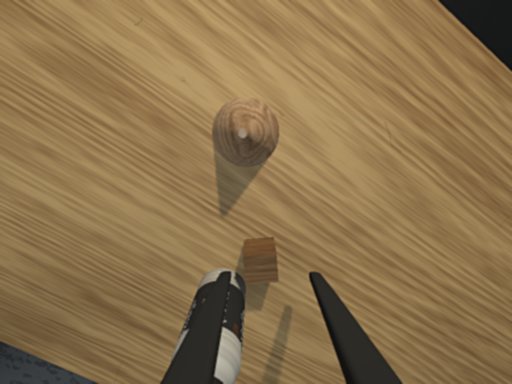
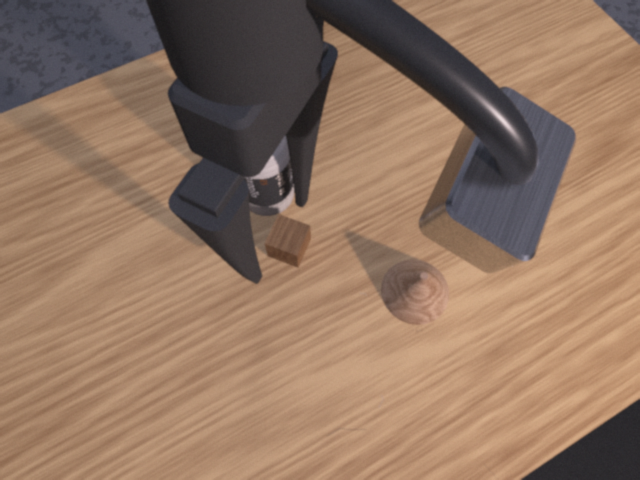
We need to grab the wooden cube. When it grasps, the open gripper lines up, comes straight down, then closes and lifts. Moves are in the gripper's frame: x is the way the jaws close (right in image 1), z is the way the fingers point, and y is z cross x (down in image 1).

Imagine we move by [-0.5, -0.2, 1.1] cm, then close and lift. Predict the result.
It's held firmly, and lifts cleanly.

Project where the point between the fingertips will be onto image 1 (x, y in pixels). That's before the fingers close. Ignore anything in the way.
[262, 262]

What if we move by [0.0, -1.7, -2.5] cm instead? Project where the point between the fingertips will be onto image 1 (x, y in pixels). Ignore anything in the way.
[273, 277]

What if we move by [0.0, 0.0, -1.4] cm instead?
[272, 290]
